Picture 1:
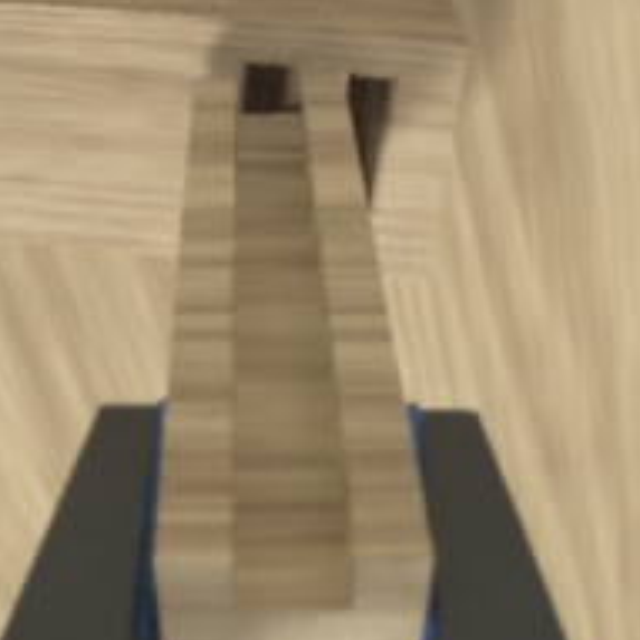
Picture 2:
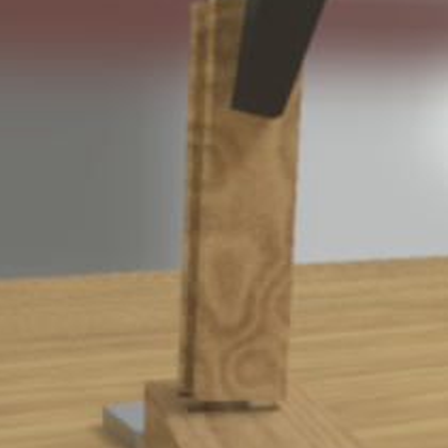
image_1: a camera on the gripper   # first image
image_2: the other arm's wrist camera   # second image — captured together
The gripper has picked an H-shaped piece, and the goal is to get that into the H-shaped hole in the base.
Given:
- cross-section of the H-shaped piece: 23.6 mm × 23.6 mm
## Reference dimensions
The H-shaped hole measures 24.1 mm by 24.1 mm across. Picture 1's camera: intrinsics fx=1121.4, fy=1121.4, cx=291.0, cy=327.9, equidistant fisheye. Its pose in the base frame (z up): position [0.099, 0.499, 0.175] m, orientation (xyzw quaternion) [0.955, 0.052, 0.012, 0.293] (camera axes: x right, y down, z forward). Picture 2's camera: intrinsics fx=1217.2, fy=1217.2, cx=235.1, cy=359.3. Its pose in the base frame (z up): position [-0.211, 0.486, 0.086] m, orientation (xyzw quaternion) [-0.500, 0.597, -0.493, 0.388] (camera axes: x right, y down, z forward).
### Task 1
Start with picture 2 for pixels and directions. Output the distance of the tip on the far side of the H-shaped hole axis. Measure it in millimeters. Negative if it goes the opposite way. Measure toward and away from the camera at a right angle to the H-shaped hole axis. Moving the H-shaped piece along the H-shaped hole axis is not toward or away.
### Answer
-6.9
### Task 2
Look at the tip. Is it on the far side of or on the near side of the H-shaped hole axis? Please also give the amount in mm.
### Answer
Near side, 6.9 mm
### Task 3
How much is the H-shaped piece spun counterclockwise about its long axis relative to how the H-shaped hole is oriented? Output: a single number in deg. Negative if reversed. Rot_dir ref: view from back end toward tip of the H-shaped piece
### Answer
5.4
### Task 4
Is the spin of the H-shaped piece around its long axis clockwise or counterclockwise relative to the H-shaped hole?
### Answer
Counterclockwise
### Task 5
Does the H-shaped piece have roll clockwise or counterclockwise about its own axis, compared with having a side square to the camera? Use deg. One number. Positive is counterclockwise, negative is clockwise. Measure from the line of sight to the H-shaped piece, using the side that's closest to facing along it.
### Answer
17.2
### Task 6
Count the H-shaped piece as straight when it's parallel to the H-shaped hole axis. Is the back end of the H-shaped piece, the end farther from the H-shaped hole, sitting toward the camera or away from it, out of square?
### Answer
Away from it
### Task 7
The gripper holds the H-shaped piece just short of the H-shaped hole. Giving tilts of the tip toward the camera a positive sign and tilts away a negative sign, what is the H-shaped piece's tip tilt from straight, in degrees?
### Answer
+3.0°
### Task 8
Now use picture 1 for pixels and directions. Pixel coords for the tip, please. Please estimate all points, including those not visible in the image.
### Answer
[268, 143]
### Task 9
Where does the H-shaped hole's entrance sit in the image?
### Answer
[310, 139]
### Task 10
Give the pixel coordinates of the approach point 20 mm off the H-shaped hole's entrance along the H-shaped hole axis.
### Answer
[311, 193]
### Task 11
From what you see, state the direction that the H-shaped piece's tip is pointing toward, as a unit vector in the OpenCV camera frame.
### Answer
[-0.04, -0.58, 0.81]
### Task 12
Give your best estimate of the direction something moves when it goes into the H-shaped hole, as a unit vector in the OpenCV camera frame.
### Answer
[0.01, -0.56, 0.83]
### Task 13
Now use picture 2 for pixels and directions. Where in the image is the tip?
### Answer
[230, 391]
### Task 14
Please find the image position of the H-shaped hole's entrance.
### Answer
[225, 399]
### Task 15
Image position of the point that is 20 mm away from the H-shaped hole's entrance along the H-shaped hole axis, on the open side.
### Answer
[227, 328]
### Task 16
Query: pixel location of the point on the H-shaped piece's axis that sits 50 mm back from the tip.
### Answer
[238, 205]
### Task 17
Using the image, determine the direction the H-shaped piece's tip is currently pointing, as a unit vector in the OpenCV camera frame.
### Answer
[-0.04, 0.99, 0.16]
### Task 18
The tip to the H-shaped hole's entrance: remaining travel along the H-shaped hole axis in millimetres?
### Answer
3.9 mm
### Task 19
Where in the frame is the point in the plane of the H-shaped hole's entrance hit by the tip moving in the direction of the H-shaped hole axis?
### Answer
[230, 405]
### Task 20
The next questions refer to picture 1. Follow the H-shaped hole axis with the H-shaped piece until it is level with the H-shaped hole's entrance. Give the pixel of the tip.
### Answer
[268, 133]
